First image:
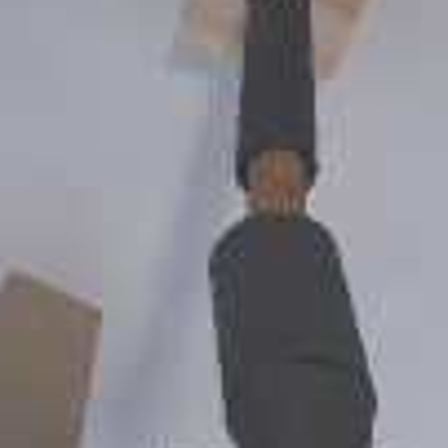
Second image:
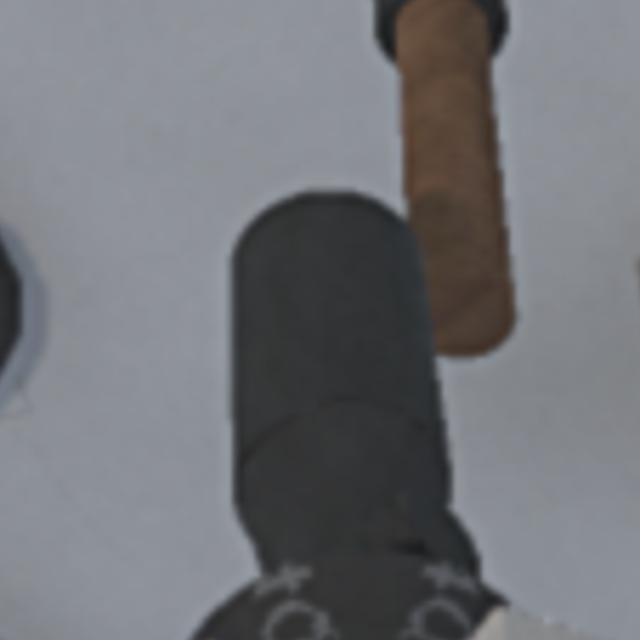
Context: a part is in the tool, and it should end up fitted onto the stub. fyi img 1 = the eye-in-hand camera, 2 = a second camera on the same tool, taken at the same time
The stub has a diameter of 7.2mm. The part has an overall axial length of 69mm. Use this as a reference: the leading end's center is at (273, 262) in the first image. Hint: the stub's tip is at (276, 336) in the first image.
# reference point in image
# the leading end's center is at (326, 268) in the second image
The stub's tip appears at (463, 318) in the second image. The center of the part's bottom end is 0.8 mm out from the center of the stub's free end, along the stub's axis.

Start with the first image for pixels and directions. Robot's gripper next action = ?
Swing the part's back end 6 deg left, pivoting on its leading end. Shift the part 10.4 mm to the far side. Then guide it straight on.
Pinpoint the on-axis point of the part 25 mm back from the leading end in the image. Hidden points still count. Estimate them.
(305, 438)
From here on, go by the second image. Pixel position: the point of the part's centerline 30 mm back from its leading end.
(350, 584)
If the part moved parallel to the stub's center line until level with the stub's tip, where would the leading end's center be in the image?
(326, 260)
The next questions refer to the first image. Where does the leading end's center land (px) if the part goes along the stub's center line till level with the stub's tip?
(273, 257)
